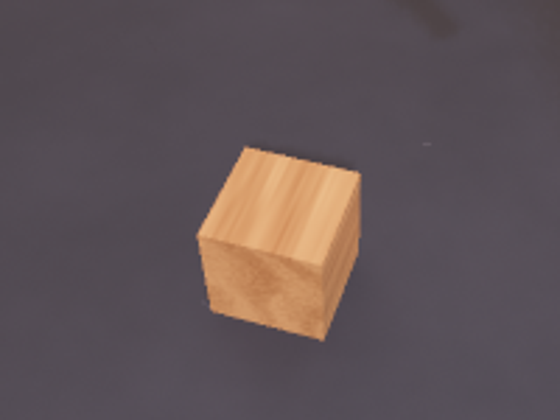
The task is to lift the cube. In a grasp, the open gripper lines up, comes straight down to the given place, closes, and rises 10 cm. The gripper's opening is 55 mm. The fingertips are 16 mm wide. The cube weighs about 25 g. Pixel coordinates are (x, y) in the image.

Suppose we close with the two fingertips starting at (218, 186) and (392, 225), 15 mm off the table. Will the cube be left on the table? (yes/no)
no
